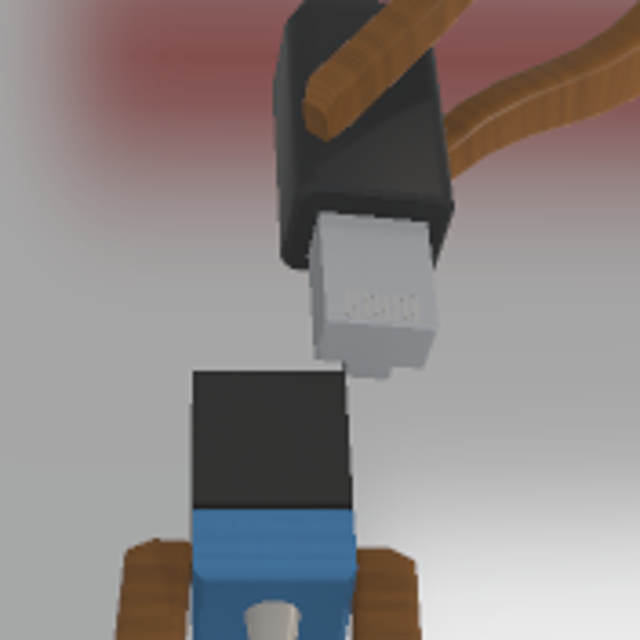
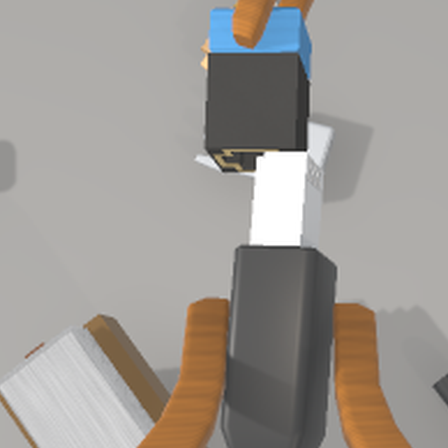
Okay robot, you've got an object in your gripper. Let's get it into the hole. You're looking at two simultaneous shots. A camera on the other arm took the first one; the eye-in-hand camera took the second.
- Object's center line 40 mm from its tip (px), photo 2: [275, 416]

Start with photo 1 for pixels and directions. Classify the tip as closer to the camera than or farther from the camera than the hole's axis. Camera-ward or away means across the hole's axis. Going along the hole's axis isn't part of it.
Closer

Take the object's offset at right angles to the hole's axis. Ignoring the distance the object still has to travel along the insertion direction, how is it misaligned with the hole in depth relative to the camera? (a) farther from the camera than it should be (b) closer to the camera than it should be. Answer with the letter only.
b
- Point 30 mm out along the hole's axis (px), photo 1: [259, 198]

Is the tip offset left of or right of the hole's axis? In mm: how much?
Right, 11.7 mm

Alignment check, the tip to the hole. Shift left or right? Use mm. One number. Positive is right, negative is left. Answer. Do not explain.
-11.7
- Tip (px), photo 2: [295, 160]

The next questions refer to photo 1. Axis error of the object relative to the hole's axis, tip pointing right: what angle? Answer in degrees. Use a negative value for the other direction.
1

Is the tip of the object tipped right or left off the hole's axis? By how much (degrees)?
Right, 1°

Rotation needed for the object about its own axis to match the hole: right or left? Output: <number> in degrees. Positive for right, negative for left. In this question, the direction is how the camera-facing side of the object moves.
-7
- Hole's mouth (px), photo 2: [257, 160]

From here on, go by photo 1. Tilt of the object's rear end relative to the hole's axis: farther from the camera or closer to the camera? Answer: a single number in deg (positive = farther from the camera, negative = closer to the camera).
2

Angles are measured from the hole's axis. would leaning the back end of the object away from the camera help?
no
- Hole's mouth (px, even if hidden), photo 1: [266, 414]
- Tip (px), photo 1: [376, 345]
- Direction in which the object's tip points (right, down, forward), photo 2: [0.07, -0.99, 0.12]
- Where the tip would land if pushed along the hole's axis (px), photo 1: [378, 368]
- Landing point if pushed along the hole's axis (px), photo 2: [295, 142]
